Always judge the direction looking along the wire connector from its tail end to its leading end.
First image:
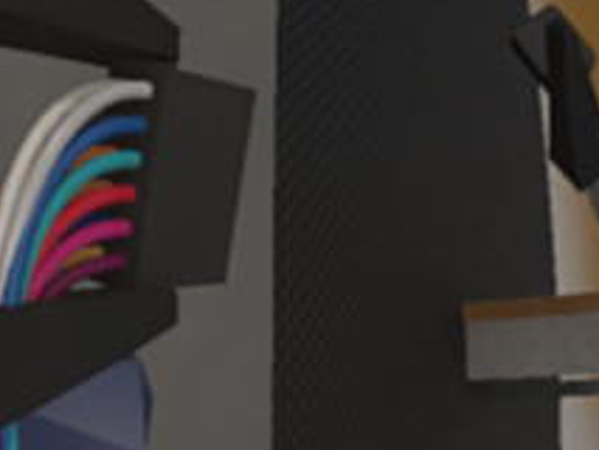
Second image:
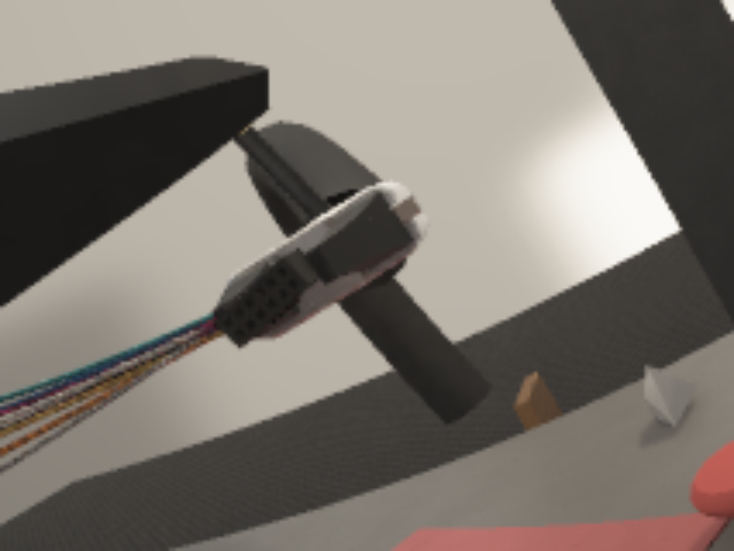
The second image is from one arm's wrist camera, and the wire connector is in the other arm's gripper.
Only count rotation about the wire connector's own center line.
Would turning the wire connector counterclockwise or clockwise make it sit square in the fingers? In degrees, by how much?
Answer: 11° counterclockwise

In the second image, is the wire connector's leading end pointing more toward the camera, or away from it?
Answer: Toward
